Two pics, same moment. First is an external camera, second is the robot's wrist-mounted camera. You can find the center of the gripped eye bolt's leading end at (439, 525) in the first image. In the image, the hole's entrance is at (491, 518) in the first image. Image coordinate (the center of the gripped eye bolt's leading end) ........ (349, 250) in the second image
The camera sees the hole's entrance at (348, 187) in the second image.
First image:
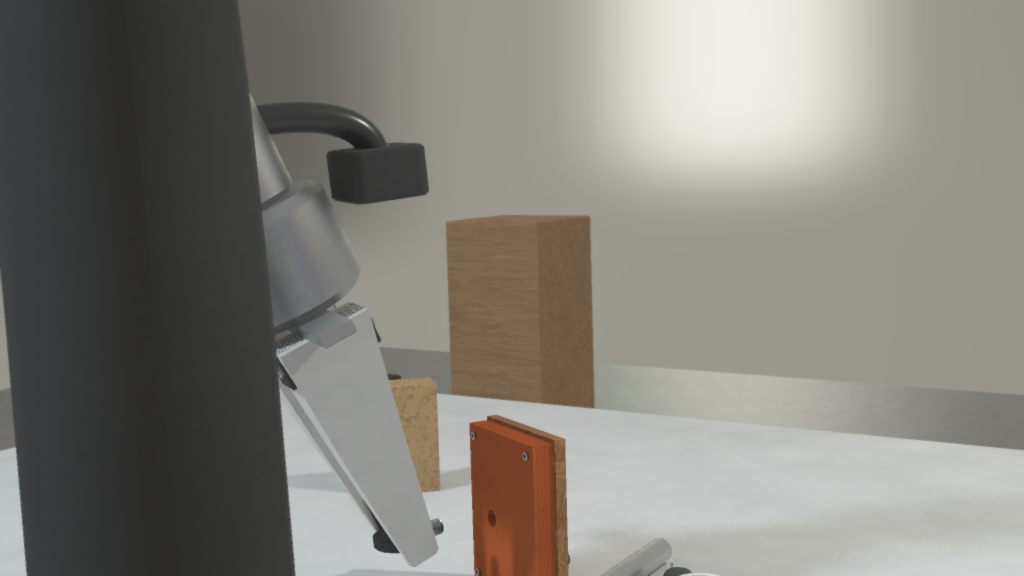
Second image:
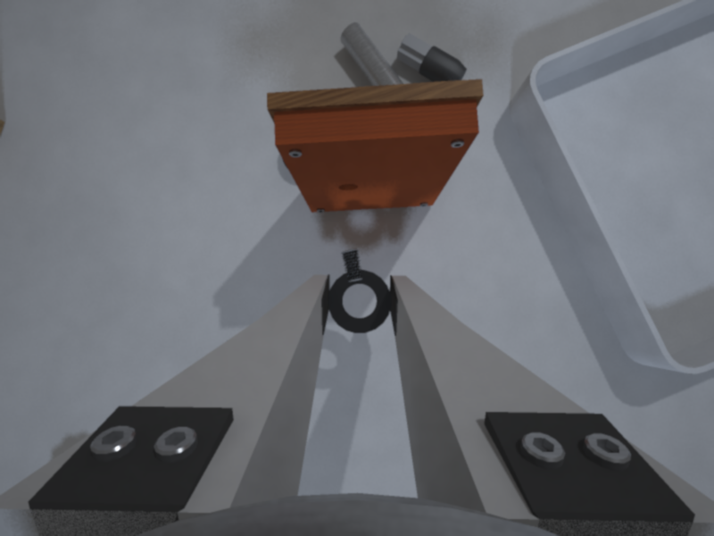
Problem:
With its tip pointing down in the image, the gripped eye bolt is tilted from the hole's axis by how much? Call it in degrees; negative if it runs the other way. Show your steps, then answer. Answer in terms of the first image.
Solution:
Tip at (439, 525)
30 mm back along its center line: (386, 543)
If it were straight, that would be at (382, 536)
The difference has a component of 7.6 px down in the image
At about 2.16 px/mm, that's 7.6 / 2.16 = 3.5 mm
Its back end leans asin(3.5 / 30) = 7° that way, so its tip points up in the image
Answer: -7

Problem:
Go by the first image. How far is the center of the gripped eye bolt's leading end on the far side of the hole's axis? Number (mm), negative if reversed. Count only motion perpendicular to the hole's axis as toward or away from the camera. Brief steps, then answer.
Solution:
The first image: tip at (439, 525), hole at (491, 518)
The second image: tip at (349, 250), hole at (348, 187)
Let g be the gap along the axis, d the offset away from the first image's camera, and s the offset downward in the first image
s ≈ -1.1 mm
In the first image it looks 25.3 mm out along the axis: 0.9 g + 0.44 d = 25.3
In the second image it looks -0.8 mm across the axis (right is positive): -0.94 d + 0.34 s = -0.8
Solving: g = 27.9 mm, d = 0.5 mm
Answer: 0.5

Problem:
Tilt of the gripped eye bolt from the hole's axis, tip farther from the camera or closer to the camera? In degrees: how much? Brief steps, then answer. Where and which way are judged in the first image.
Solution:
If it were straight, the gripped eye bolt would be seen about 66° from end-on
It's seen about 60° from end-on
Its back end leans 66 - 60 = 6° closer to the camera, so its tip points farther from the camera
Answer: 6° farther
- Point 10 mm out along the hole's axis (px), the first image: (473, 521)
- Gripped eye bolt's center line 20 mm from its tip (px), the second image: (358, 296)
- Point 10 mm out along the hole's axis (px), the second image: (349, 209)
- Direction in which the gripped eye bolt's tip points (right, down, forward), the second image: [-0.19, -0.98, 0.02]
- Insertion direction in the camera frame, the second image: [-0.05, -0.99, 0.10]
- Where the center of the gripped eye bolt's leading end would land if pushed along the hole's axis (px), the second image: (346, 186)
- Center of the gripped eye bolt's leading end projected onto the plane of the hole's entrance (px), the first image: (491, 516)
